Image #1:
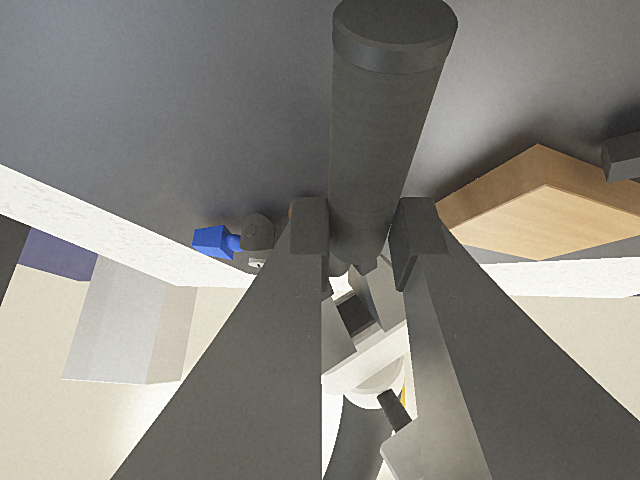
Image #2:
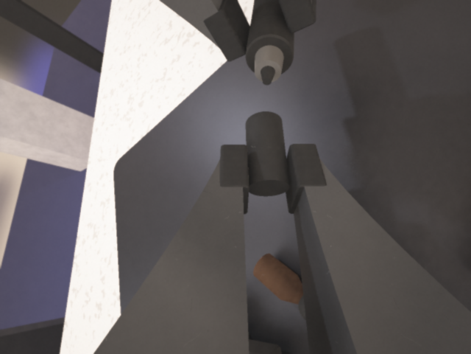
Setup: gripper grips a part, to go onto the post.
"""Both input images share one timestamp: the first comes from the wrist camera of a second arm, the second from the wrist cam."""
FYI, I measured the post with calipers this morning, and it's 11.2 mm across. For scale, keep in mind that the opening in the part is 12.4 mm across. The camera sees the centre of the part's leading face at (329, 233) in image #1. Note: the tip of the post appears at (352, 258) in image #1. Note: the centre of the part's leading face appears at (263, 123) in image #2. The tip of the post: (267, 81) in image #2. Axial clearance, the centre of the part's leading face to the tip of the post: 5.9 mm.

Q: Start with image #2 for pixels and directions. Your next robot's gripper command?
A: Swing the part's back end 7° left, pivoting on its leading end. Shift the part 16.5 mm towards the camera. Then push it straight on.
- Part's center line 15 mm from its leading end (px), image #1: (332, 249)
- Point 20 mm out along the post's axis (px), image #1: (347, 281)
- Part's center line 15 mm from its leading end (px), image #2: (265, 154)
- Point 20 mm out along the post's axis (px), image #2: (263, 125)
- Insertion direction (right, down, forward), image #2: [0.12, -0.89, 0.43]
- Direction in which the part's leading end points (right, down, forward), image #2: [-0.01, -0.90, 0.44]
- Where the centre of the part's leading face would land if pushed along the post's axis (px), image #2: (264, 112)
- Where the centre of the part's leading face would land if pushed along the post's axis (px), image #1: (329, 224)
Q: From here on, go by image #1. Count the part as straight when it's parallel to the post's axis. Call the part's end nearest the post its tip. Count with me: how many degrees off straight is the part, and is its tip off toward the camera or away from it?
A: 5 degrees, toward the camera.
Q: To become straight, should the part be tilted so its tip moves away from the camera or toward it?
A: It should be tilted so its tip moves away from the camera.
